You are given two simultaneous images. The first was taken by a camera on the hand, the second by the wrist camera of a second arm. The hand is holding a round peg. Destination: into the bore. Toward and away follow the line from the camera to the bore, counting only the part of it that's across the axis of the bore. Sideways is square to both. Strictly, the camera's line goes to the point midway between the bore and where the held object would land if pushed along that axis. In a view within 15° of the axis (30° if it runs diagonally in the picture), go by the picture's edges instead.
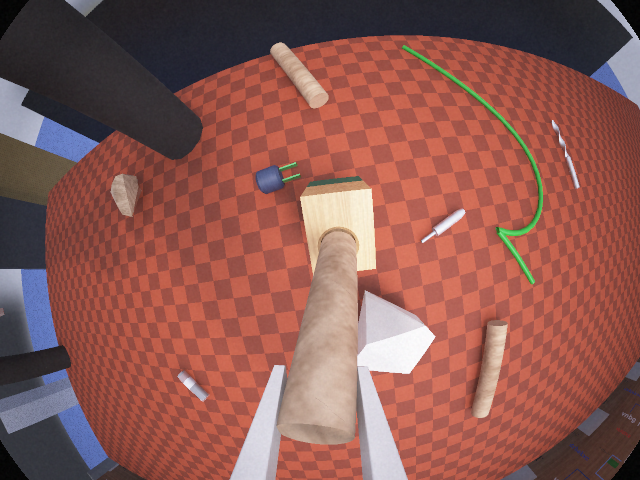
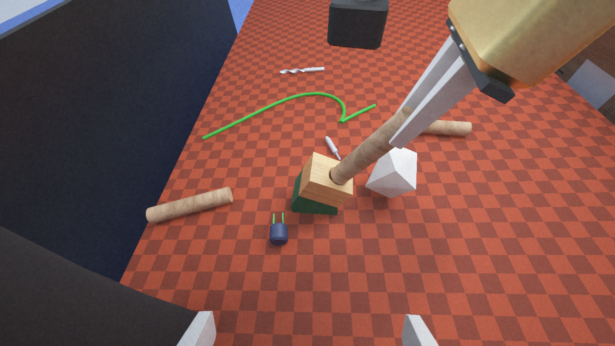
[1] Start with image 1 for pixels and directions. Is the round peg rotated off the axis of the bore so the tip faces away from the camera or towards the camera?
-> towards
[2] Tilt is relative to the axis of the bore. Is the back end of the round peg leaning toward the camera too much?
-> No
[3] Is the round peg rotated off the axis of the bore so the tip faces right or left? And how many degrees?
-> right, 4.4°
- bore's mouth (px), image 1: x=338, y=246
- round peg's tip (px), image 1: x=338, y=247
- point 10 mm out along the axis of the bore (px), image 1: x=338, y=252
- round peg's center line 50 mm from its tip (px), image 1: x=333, y=297
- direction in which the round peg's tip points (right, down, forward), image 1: [0.12, -0.45, 0.88]
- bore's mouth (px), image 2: x=338, y=176
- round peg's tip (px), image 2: x=339, y=175
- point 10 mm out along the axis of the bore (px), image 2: x=342, y=171
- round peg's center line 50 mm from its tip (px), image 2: x=364, y=155
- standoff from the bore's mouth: 1 mm
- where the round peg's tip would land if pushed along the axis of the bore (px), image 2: x=338, y=176
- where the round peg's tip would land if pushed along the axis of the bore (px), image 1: x=338, y=246
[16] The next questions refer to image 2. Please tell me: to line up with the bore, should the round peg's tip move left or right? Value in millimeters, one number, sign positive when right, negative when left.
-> 0
